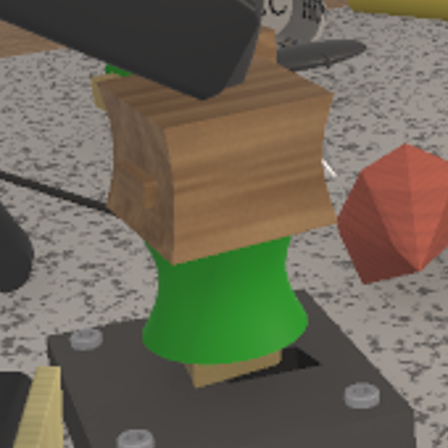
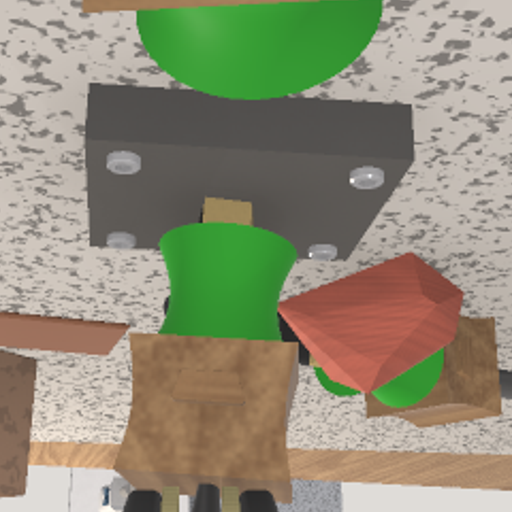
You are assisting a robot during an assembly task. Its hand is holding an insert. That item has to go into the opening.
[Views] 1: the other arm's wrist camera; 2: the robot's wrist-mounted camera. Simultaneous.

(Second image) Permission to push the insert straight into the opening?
Not yet. Tilt the insert's back end 3 deg right, pivoting on its tip. Twist it 10 deg clockwise, as seen from its back end. Move the insert 2 mm left and 6 mm away from the camera. Then guide it straight in.
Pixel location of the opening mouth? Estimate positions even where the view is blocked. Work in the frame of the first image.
(268, 363)
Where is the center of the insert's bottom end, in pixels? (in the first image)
(227, 365)
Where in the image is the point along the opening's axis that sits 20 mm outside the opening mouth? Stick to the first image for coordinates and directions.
(259, 235)
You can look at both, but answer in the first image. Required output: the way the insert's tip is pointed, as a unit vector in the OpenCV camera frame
[0.04, 0.97, 0.25]
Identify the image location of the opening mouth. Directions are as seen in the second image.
(221, 225)
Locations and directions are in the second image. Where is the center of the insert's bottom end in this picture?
(231, 214)
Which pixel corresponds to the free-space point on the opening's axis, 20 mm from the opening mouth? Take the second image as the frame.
(218, 341)
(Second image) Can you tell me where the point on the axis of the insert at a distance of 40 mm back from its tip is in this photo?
(210, 466)
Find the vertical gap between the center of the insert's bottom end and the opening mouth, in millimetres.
0 mm
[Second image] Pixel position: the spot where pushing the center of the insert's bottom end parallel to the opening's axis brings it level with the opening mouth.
(231, 212)
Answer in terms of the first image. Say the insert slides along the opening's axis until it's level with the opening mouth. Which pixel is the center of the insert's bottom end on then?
(227, 368)
